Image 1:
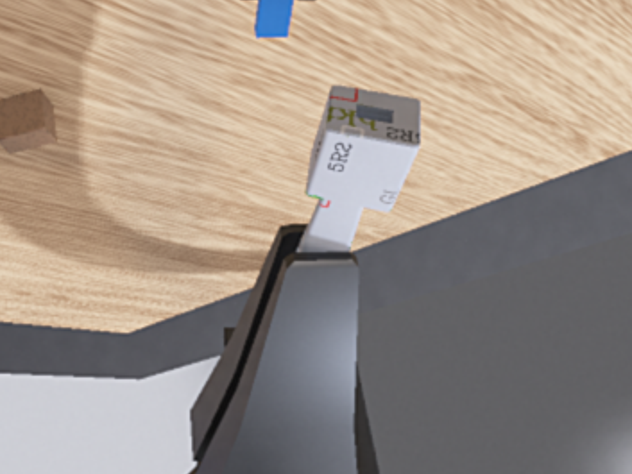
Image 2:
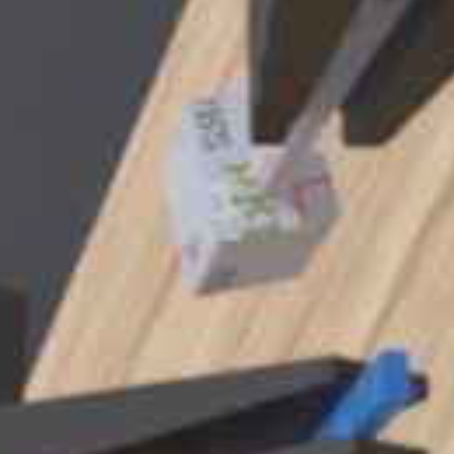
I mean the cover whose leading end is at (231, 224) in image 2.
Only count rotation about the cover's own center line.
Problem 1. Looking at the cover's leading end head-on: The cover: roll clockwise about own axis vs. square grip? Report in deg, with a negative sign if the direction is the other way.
14
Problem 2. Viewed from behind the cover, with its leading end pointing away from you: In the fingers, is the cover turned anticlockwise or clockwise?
anticlockwise
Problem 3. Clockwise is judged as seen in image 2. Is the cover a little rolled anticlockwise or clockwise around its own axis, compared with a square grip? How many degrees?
14° anticlockwise
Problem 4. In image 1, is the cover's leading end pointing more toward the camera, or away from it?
toward
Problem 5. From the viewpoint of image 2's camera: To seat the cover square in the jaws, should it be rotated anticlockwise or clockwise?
clockwise
